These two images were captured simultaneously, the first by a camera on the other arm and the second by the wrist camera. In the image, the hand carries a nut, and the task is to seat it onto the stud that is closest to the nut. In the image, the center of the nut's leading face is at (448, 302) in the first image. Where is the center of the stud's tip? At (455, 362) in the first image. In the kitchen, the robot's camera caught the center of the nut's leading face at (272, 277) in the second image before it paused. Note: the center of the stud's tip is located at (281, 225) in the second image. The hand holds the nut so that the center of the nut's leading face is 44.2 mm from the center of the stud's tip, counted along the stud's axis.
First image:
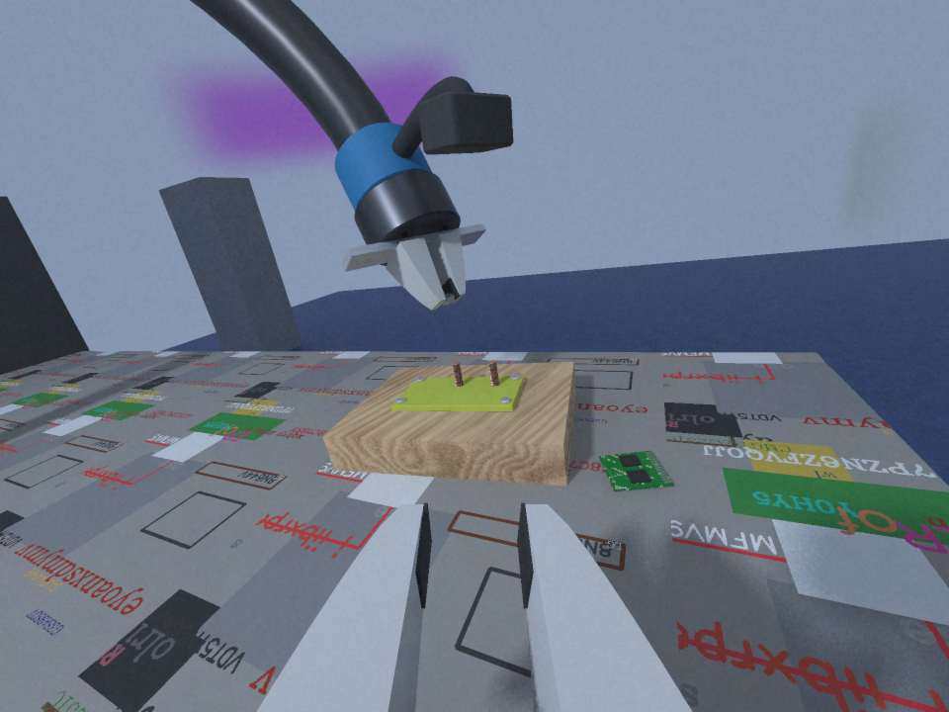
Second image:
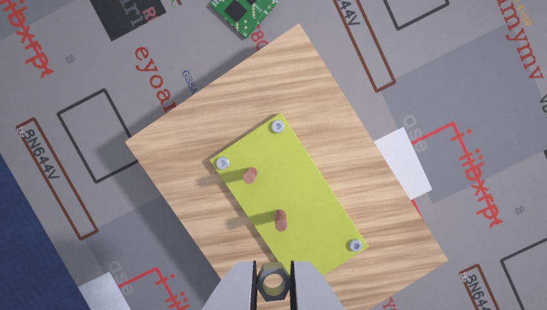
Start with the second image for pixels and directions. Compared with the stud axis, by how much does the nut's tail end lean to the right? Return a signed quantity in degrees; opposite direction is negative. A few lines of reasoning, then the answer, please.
Leading end at (272, 277)
10 mm back along its center line: (275, 293)
If it were straight, that would be at (272, 295)
The difference has a component of 2.9 px to the right
At about 3.55 px/mm, that's 2.9 / 3.55 = 0.8 mm
Its tail end leans asin(0.8 / 10) = 5° that way, so its leading end points to the left
So: 5

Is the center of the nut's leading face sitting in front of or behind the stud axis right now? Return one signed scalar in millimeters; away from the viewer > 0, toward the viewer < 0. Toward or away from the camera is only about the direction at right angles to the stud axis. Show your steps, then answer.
The second image: leading end at (272, 277), stud at (281, 225)
The first image: leading end at (448, 302), stud at (455, 362)
Let g be the gap along the axis, d the offset away from the second image's camera, and s the offset to the right in the second image
s ≈ -4.0 mm
In the second image it looks 15.6 mm out along the axis: 0.33 g + 0.94 d + 0.04 s = 15.6
In the first image it looks 42.5 mm out along the axis: 0.94 g + 0.28 d - 0.21 s = 42.5
Solving: g = 43.9 mm, d = 1.3 mm
So: 1.3
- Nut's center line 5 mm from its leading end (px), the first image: (446, 295)
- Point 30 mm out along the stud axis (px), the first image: (448, 323)
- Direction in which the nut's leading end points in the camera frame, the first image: [0.16, 0.88, 0.45]
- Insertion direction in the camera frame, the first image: [0.15, 0.93, 0.34]
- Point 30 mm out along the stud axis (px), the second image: (283, 253)
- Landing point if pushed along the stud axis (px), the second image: (273, 228)
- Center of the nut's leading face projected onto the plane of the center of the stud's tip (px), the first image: (458, 360)
